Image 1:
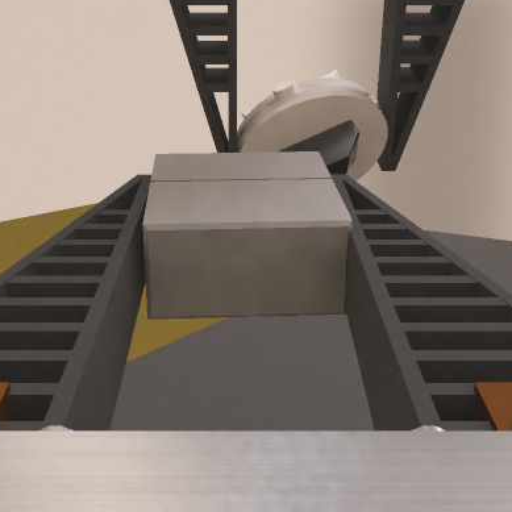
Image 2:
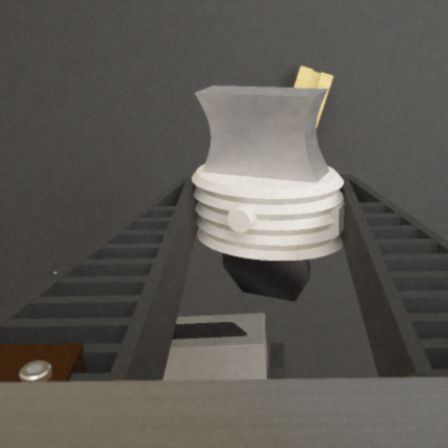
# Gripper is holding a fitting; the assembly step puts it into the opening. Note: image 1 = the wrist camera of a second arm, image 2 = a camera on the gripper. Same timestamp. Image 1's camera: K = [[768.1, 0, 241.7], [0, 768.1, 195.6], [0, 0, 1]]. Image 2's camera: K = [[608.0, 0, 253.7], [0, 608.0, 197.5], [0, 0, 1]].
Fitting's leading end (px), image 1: (321, 178)
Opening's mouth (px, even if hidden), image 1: (237, 191)
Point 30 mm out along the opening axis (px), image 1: (232, 154)
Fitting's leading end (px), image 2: (271, 292)
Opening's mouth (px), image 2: (200, 330)
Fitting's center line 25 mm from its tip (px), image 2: (267, 215)
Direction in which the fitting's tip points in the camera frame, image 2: [0.06, 0.94, 0.35]
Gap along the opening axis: 11.1 mm
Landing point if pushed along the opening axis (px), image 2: (273, 325)
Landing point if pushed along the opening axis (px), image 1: (327, 193)
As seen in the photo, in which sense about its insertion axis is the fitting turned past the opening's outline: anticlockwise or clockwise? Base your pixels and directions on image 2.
clockwise
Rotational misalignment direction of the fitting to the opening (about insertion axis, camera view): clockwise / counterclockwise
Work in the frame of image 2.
clockwise
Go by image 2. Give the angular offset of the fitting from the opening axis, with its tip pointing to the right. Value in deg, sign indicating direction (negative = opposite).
0
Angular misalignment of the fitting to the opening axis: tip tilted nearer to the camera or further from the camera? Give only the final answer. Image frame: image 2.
Further
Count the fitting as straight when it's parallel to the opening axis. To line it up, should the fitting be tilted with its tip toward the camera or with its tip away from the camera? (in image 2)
Tilt it 4° with its tip toward the camera.
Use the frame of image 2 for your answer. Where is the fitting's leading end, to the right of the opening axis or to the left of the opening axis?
Right
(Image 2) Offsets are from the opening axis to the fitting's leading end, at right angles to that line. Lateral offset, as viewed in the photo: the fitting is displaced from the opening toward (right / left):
Right
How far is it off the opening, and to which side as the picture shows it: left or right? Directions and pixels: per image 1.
21.1 mm to the right
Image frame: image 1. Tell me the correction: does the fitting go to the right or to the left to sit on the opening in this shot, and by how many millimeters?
To the left, 21.1 millimeters
